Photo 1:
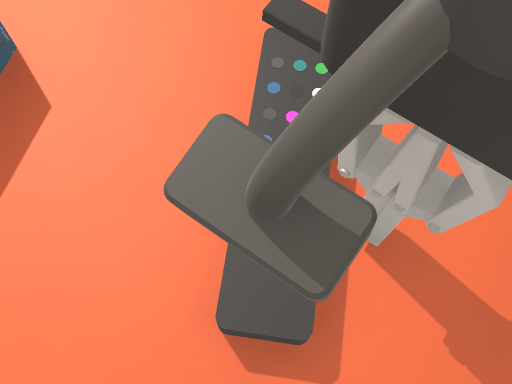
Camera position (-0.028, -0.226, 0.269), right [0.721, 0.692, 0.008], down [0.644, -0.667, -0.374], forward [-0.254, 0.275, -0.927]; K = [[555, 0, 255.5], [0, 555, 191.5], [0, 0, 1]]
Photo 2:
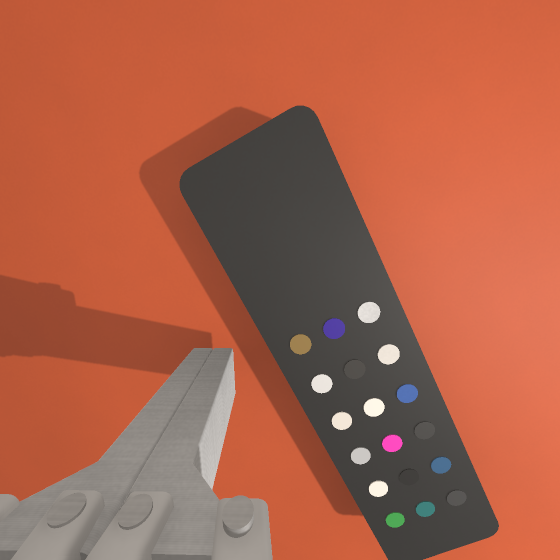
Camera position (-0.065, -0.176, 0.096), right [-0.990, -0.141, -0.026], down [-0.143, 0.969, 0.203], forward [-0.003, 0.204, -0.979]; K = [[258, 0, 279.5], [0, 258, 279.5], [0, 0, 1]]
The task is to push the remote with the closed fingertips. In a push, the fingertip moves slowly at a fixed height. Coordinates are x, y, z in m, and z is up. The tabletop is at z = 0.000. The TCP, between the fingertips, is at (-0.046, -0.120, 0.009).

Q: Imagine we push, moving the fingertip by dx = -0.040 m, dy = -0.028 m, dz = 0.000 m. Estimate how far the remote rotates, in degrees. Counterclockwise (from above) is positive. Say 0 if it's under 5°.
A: -21
